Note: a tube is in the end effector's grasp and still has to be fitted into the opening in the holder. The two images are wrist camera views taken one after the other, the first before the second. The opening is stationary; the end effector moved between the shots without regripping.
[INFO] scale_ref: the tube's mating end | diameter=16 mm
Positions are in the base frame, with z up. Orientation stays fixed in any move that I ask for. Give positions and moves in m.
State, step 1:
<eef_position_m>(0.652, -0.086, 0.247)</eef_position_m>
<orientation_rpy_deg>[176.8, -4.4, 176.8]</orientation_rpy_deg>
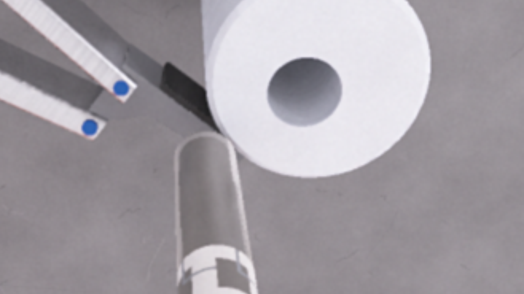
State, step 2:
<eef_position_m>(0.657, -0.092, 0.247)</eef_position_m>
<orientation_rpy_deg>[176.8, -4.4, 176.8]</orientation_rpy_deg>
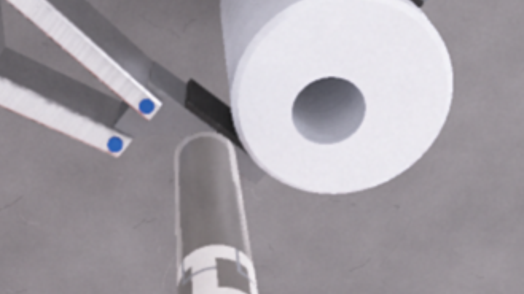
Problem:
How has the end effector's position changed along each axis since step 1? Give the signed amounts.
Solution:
(0.005, -0.006, 0.000)
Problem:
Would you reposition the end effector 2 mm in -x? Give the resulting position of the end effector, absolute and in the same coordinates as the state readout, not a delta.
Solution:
(0.655, -0.092, 0.247)
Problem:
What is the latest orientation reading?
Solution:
[176.8, -4.4, 176.8]
